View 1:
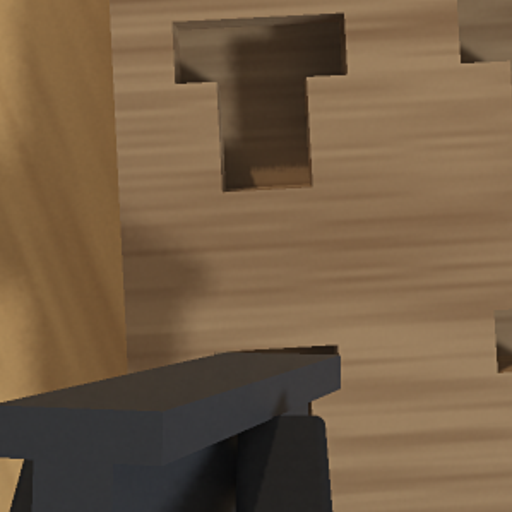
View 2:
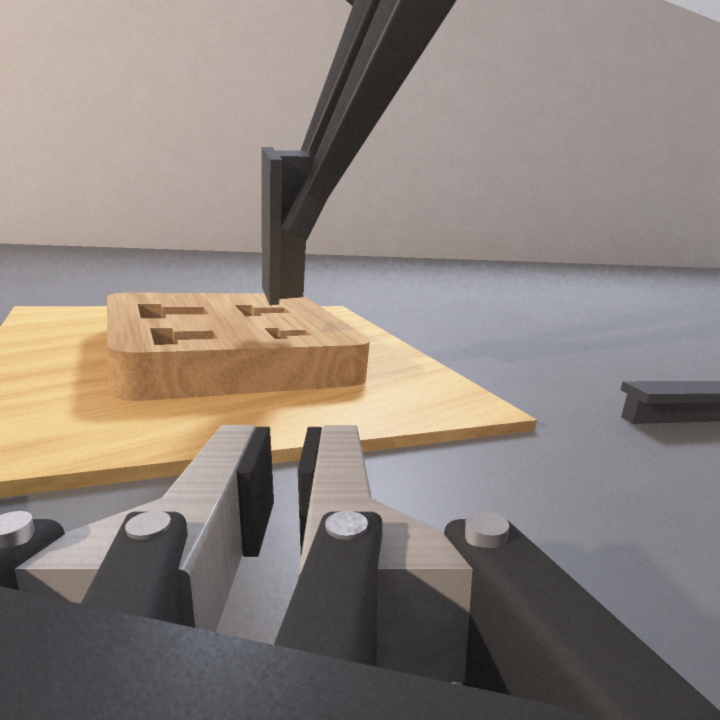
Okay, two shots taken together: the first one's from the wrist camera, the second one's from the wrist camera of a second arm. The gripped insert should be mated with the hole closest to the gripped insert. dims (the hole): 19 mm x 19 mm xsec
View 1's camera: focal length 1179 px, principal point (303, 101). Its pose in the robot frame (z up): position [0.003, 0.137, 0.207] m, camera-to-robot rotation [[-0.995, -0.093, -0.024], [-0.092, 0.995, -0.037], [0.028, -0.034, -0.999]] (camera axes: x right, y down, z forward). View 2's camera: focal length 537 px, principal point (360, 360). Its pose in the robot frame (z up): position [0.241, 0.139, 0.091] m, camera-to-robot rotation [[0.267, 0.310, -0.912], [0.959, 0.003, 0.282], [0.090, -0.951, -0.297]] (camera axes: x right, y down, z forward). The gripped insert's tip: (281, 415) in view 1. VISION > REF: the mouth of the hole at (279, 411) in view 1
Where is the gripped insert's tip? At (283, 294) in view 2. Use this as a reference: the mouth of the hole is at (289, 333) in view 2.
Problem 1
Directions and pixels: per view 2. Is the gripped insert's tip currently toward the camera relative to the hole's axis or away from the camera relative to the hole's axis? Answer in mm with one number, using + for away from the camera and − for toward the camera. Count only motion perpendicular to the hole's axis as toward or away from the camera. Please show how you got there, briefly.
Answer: View 2: leading end at (283, 294), hole at (289, 333)
View 1: leading end at (281, 415), hole at (279, 411)
Let g be the gap along the axis, d the offset away from view 2's camera, and s the offset to the right in view 2
s ≈ -3.4 mm
In view 2 it looks 17.4 mm out along the axis: 0.97 g + 0.26 d = 17.4
In view 1 it looks 0.3 mm across the axis (right is positive): 0.96 d - 0.28 s = 0.3
Solving: g = 18.1 mm, d = -0.7 mm
Final answer: -0.7
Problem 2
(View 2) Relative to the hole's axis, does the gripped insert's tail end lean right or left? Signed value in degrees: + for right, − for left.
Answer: -1
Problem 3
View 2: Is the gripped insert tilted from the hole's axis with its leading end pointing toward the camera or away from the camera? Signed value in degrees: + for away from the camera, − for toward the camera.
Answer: 18
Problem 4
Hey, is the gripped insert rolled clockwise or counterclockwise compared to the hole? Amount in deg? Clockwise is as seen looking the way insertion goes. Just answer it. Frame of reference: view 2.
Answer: 2° clockwise
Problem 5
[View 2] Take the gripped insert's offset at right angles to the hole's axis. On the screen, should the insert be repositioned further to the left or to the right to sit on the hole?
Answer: It should be repositioned further to the right.
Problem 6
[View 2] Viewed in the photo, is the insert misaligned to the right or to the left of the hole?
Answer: Left
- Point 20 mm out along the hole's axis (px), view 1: (280, 444)
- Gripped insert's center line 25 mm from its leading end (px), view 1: (220, 442)
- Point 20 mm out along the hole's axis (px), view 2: (291, 291)
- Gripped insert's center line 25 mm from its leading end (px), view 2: (284, 243)
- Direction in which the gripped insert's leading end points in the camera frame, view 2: [-0.10, 0.81, 0.58]
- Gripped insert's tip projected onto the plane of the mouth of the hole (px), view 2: (281, 333)
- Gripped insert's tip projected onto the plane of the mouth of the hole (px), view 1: (280, 387)
